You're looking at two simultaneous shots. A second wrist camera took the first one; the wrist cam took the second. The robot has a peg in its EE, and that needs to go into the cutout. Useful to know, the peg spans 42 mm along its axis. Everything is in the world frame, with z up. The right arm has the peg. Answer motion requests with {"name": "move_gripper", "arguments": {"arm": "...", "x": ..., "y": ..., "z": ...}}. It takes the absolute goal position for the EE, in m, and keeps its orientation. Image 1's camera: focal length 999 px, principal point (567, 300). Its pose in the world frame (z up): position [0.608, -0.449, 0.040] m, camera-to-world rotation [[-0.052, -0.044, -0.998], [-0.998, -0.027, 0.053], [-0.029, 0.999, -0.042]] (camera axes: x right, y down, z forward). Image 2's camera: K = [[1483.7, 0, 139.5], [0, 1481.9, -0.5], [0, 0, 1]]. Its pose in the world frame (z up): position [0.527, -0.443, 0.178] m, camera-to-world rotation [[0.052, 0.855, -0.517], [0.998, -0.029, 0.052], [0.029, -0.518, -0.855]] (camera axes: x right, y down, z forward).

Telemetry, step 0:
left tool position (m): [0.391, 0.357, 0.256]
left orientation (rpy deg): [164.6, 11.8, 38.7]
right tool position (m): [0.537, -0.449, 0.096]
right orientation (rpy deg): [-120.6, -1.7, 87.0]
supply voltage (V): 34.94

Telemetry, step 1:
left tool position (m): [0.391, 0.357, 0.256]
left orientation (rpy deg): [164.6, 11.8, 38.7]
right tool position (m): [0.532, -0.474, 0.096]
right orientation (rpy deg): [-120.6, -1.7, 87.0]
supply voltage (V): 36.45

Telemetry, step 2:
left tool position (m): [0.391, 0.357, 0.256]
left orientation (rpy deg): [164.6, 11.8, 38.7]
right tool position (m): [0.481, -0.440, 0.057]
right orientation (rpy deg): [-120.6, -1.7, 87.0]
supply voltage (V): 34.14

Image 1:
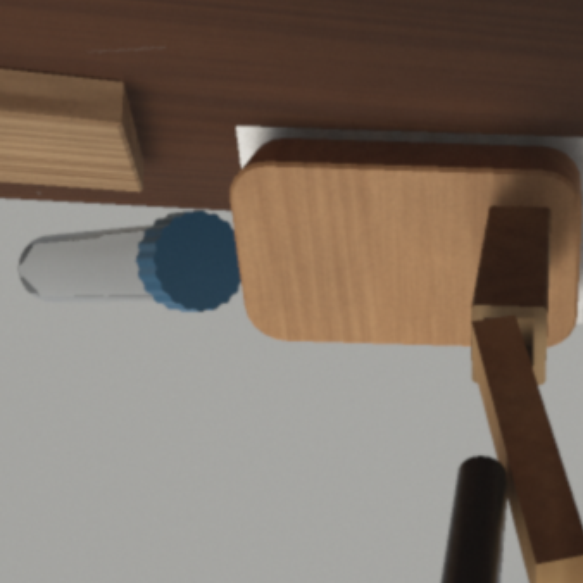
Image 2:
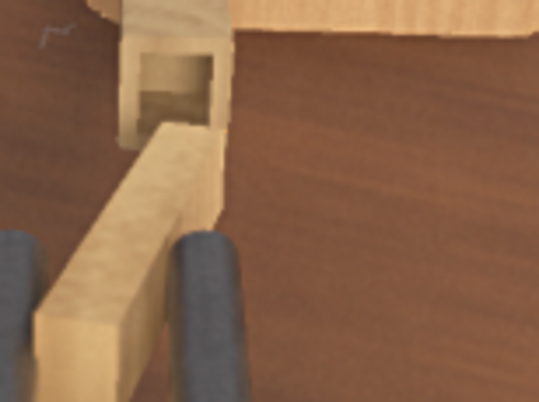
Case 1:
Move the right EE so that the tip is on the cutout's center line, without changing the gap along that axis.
{"name": "move_gripper", "arguments": {"arm": "right", "x": 0.479, "y": -0.442, "z": 0.061}}
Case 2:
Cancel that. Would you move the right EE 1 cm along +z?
{"name": "move_gripper", "arguments": {"arm": "right", "x": 0.481, "y": -0.440, "z": 0.067}}
